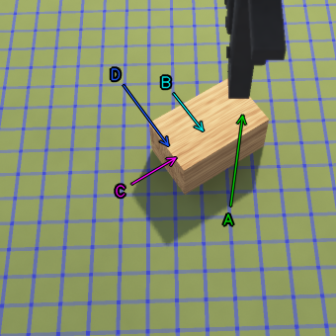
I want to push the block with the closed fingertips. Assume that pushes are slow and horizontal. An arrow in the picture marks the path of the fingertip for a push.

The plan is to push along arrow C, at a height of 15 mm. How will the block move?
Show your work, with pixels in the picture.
The push goes from [132, 183] to [175, 158].
In the picture, it goes mostly right.
The center of mass is at [208, 135].
The push's line passes through the center of mass.
Pushing right, through the center of mass, slides it with almost no turn.
Answer: It slides along with almost no turn.
